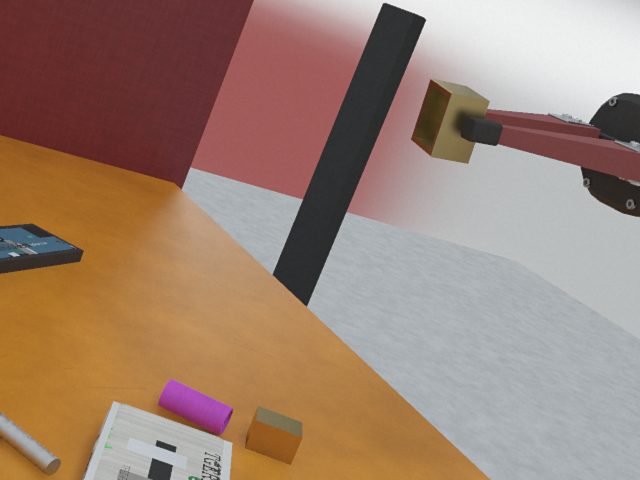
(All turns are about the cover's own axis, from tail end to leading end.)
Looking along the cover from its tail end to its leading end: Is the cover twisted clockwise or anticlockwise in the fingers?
anticlockwise
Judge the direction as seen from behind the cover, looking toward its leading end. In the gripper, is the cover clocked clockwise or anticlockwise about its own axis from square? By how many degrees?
5° anticlockwise
